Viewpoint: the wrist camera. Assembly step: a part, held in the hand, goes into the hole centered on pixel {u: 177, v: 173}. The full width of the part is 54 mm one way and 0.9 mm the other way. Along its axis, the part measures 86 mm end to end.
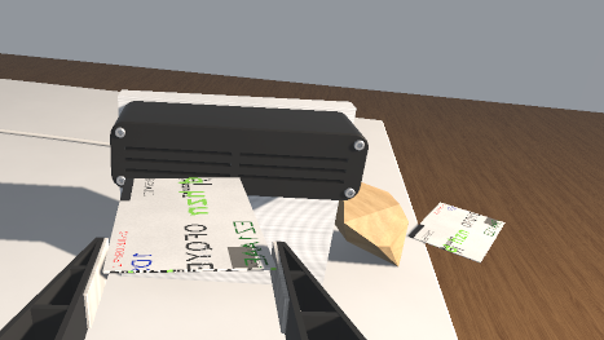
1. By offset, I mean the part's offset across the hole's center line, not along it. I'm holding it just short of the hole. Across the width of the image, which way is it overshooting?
To the right.
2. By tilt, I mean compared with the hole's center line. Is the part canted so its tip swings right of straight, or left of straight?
Left
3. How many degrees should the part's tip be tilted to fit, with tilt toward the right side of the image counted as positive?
4°
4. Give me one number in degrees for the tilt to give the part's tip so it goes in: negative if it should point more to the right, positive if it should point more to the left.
-4°
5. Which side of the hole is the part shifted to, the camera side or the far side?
The camera side, 7.3 mm.
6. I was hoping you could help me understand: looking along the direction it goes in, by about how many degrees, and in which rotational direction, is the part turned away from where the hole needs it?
2° counterclockwise
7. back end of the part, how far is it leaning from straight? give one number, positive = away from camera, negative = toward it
-5°
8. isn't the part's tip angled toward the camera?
no
